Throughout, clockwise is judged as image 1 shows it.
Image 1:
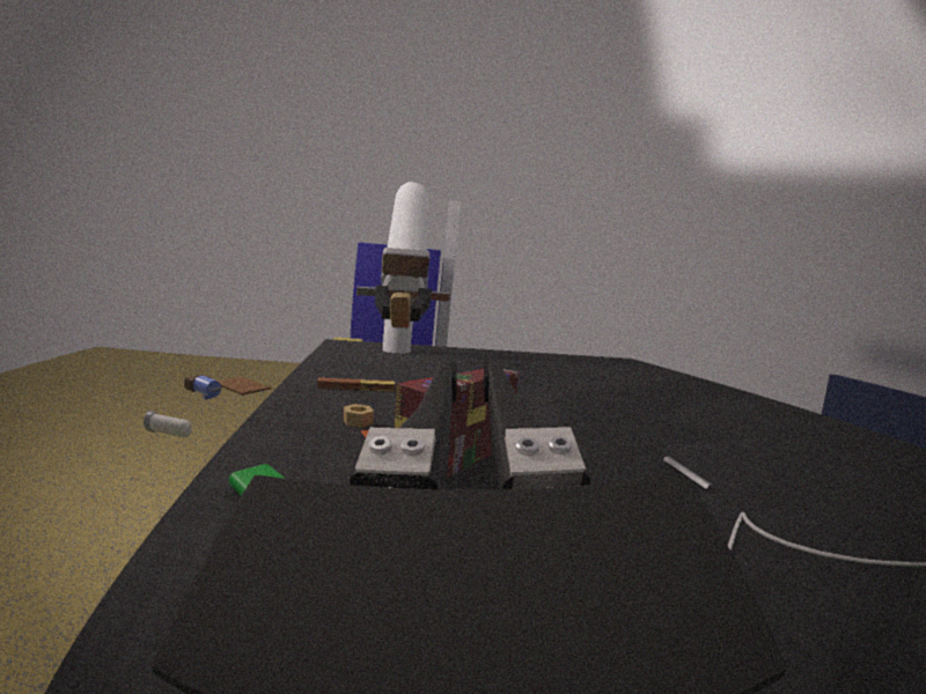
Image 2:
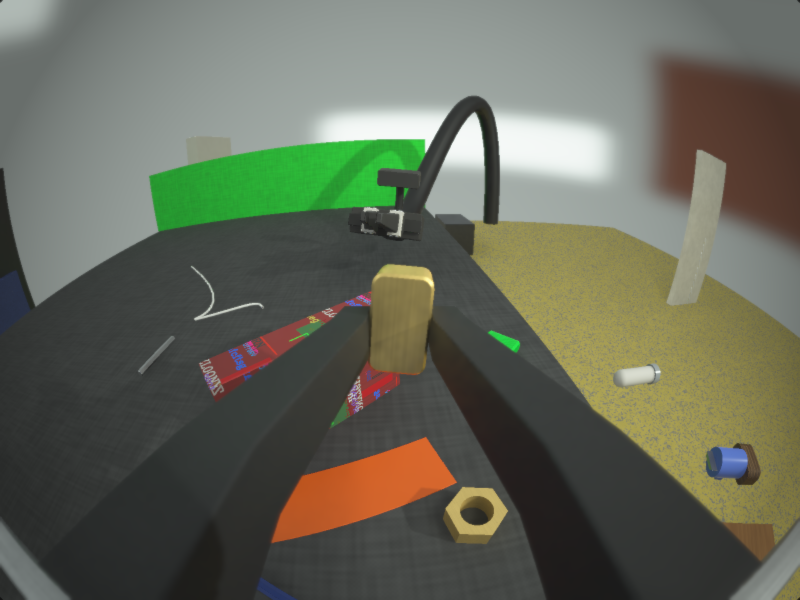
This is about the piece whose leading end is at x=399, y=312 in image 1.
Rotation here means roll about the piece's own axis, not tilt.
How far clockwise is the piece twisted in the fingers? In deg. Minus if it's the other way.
-5
